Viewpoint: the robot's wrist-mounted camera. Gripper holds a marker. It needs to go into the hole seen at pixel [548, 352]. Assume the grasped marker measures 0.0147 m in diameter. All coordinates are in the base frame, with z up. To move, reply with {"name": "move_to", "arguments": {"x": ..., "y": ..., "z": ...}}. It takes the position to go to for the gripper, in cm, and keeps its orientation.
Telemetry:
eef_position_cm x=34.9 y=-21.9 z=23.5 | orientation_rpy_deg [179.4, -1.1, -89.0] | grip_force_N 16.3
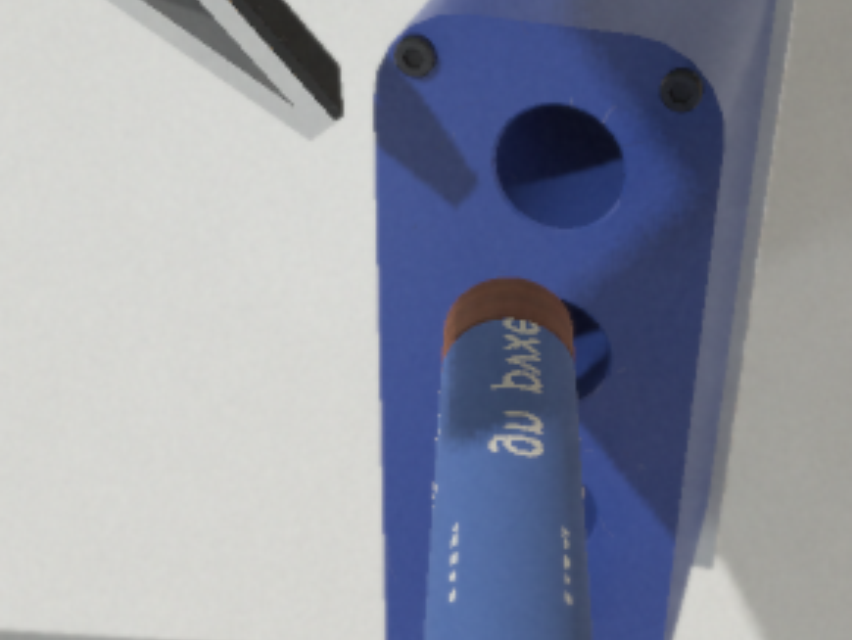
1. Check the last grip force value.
16.3 N
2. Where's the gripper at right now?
x=34.9 y=-21.9 z=23.5
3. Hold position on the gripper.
{"name": "move_to", "arguments": {"x": 34.9, "y": -21.9, "z": 23.5}}
